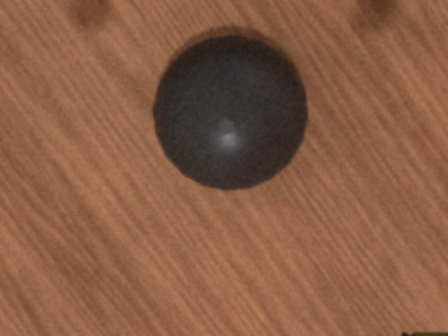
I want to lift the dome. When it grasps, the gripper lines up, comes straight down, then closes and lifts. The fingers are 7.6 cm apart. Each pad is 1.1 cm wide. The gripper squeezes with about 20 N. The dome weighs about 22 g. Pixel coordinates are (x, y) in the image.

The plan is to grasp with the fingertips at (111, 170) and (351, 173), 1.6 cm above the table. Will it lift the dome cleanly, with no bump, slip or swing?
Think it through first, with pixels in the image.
Way in: clear.
The fingers overlap it by 0.7 cm from their tips.
They meet a corner or a slope.
That's too steep for friction to hold.
Answer: No.
